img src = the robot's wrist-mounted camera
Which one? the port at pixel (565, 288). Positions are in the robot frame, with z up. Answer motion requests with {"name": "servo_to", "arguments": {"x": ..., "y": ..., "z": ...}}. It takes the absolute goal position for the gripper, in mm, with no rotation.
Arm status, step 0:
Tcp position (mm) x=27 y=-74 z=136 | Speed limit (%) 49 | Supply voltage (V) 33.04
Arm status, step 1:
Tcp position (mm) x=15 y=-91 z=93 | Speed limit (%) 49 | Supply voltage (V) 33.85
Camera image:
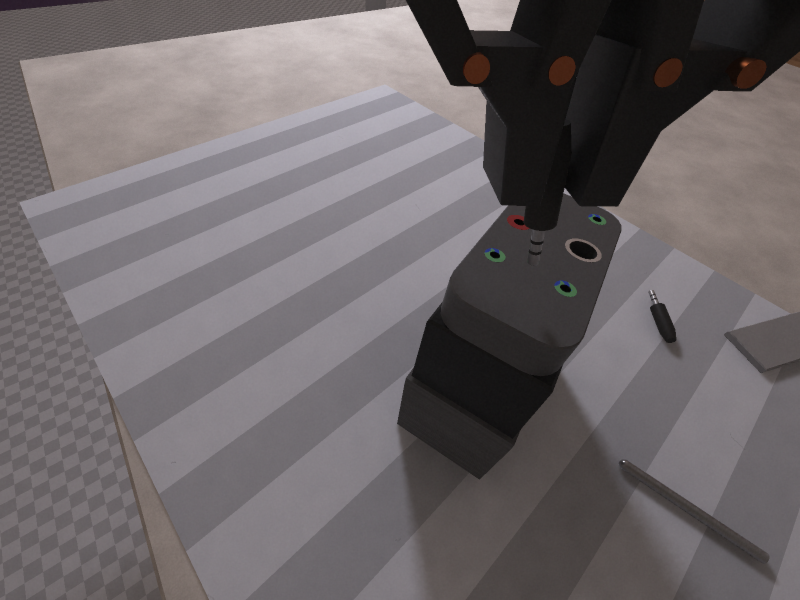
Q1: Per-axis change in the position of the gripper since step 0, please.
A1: x=-12 y=-17 z=-43
